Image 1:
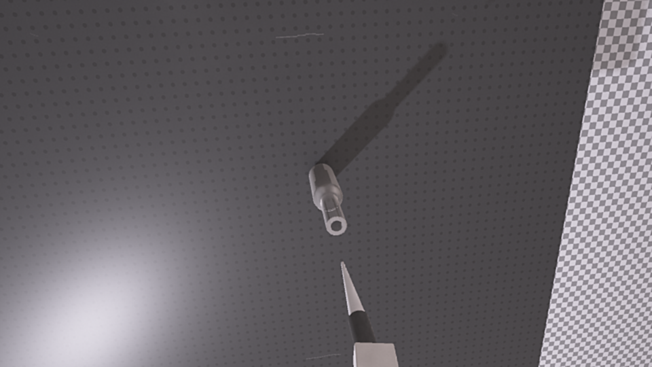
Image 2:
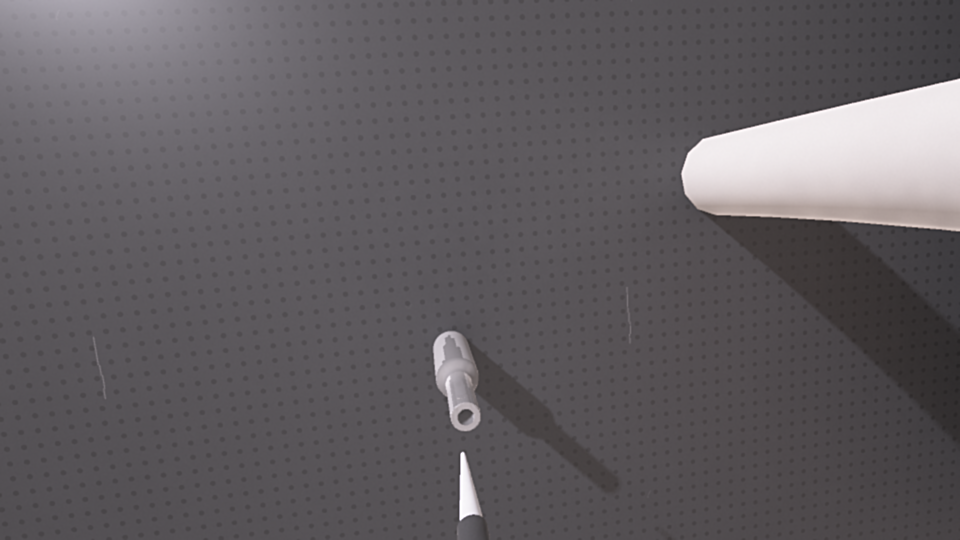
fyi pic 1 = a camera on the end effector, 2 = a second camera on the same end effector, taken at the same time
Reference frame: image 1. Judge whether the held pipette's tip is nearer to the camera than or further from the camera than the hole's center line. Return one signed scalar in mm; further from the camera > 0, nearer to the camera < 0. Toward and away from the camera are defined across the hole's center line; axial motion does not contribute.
4.3

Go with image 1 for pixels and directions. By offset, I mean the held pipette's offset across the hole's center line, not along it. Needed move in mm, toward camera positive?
4.3 mm

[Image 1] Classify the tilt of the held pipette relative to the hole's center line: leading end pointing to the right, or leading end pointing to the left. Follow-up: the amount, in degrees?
0°
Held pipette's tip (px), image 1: (342, 262)
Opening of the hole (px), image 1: (336, 226)
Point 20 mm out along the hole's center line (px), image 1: (340, 238)
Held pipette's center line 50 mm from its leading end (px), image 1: (358, 319)
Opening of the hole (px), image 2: (465, 417)
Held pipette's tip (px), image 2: (463, 454)
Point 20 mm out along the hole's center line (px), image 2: (469, 434)
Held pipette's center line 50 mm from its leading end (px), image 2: (472, 529)
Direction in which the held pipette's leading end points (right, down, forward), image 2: [-0.09, -0.13, 0.99]
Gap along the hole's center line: 42.6 mm
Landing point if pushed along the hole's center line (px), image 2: (456, 414)
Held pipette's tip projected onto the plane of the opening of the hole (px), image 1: (333, 232)

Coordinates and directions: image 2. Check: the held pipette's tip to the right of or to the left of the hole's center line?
Left

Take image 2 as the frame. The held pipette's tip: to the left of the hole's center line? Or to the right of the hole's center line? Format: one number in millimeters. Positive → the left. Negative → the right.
4.6
